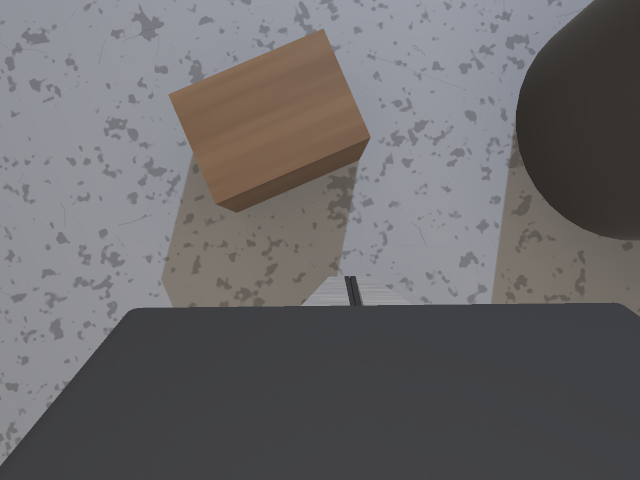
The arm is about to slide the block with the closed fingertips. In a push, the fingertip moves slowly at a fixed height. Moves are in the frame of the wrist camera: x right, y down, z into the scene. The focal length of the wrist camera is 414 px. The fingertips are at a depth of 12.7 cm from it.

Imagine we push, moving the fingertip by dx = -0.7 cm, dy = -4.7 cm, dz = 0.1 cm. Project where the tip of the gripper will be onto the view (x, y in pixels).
[326, 146]

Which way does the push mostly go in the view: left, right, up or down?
up

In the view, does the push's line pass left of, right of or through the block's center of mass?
Right of it

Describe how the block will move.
It slides, and turns counterclockwise by about 20° (seen from above).

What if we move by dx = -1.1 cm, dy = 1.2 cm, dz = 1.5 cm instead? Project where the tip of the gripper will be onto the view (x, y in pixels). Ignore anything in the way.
[314, 327]

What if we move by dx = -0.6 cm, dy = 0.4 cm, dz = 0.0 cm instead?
[329, 311]

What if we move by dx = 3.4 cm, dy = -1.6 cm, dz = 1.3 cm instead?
[447, 247]

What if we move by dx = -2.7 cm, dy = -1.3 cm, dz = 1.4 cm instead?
[265, 254]
